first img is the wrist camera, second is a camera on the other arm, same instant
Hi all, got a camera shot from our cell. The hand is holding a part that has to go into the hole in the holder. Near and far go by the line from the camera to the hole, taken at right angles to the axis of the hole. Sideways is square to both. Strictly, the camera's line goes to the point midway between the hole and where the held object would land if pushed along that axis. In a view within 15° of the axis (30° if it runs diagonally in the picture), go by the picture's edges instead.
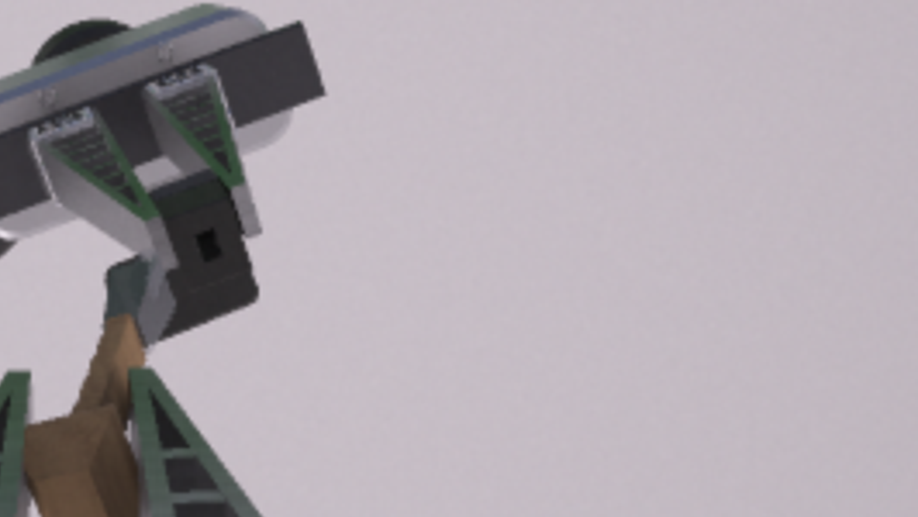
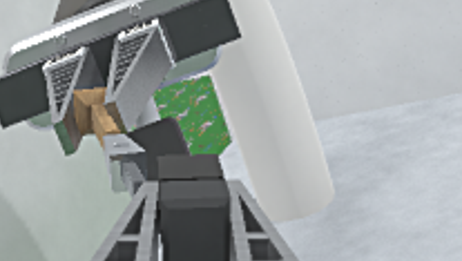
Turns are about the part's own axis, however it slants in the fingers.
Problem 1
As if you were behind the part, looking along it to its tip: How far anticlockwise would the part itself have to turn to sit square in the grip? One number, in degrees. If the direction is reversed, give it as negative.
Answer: -19
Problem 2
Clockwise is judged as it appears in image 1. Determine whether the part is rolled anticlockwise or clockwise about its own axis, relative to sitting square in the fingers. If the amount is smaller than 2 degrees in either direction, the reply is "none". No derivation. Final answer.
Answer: Anticlockwise
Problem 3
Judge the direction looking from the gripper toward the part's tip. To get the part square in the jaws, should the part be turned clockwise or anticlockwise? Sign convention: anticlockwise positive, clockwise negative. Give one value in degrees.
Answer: -19
